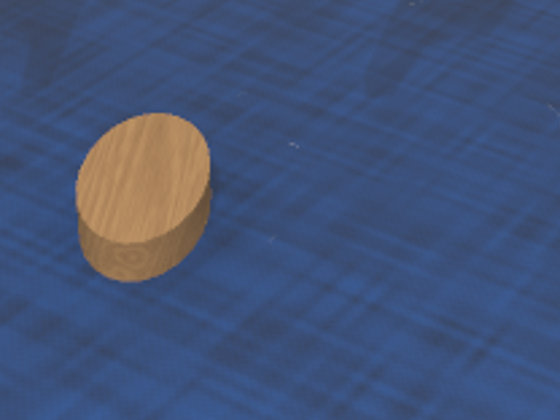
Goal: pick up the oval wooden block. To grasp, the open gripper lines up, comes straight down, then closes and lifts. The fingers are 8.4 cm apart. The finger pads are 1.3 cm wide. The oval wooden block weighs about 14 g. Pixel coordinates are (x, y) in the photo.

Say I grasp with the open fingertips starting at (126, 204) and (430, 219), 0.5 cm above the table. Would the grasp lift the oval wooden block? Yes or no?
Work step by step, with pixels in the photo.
Way in: a finger hits the oval wooden block at (95, 195).
Answer: No
